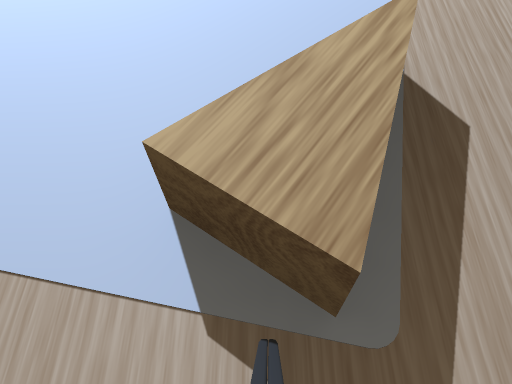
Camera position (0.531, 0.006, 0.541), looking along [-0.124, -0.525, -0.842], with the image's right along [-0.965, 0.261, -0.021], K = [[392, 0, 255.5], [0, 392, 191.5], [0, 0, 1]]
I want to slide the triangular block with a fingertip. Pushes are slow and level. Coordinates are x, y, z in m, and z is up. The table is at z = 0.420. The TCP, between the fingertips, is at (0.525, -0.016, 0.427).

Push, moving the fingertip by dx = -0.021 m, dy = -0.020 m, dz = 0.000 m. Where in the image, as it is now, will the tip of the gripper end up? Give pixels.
(316, 260)

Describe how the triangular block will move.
It slides, and turns counterclockwise by about 5° (seen from above).

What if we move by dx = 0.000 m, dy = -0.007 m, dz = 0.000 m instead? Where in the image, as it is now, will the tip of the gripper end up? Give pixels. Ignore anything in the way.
(261, 320)
